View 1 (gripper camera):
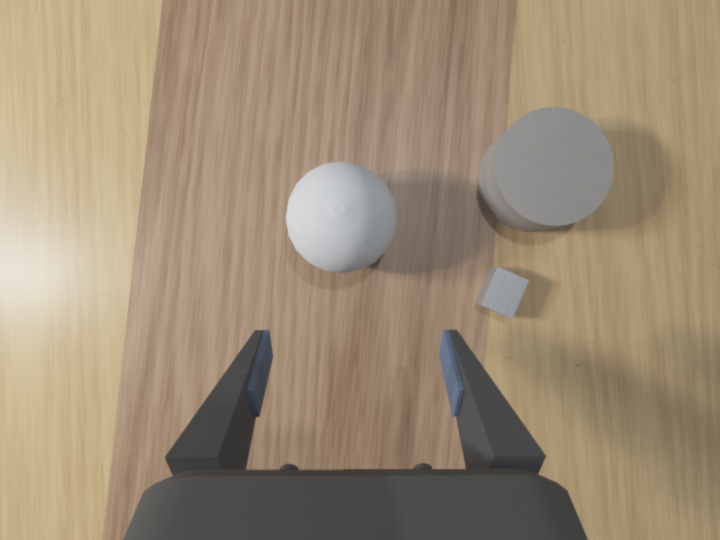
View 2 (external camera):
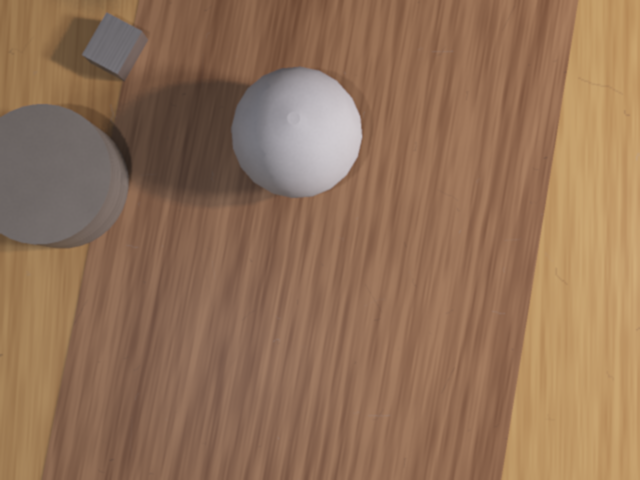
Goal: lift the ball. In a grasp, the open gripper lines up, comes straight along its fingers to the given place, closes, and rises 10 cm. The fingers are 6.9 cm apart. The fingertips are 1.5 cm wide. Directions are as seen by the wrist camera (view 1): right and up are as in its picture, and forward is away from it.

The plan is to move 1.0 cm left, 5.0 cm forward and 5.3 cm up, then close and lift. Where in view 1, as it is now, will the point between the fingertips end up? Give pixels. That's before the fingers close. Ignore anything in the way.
[338, 225]

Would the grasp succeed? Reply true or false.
true

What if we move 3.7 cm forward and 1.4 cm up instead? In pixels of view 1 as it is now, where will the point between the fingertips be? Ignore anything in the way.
[356, 301]

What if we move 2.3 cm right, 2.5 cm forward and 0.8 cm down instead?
[406, 350]

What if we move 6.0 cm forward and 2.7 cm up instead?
[357, 275]

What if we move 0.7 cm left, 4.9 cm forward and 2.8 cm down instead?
[343, 380]

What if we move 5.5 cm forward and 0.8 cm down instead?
[357, 340]

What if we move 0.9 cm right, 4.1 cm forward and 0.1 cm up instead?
[375, 326]

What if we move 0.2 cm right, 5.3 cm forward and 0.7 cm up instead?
[361, 312]

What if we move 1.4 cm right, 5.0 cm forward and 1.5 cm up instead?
[383, 298]
